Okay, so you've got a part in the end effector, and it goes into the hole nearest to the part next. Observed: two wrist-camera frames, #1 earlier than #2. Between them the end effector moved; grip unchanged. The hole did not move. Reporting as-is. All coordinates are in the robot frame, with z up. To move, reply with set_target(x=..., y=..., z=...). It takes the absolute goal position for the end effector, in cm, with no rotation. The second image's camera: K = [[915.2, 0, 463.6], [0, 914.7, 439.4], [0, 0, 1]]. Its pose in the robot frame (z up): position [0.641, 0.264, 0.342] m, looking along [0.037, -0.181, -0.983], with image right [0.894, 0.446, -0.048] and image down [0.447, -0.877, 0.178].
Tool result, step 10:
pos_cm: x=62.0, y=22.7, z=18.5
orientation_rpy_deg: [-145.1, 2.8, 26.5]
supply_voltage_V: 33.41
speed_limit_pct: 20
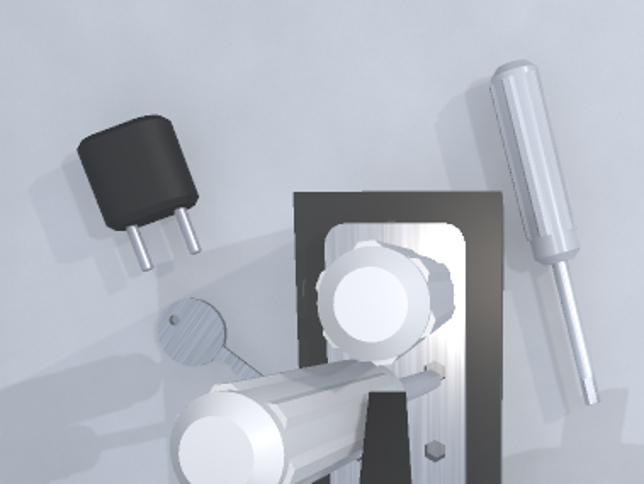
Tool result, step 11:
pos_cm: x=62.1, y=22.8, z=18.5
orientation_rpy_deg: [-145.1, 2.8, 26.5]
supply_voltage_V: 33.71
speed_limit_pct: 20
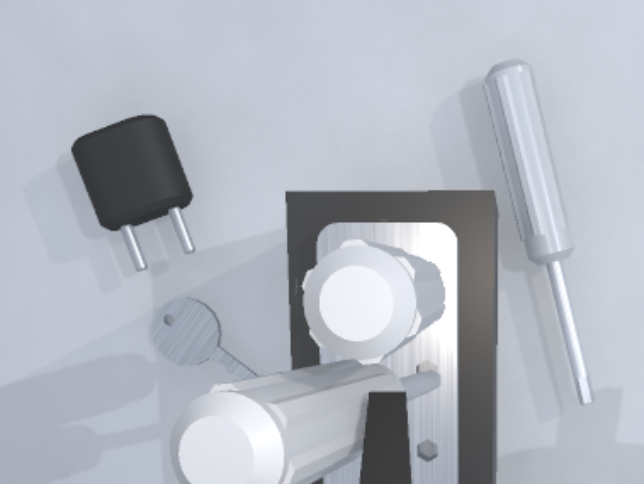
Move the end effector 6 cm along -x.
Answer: set_target(x=56.1, y=22.8, z=18.5)
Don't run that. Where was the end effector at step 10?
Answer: x=62.0, y=22.7, z=18.5
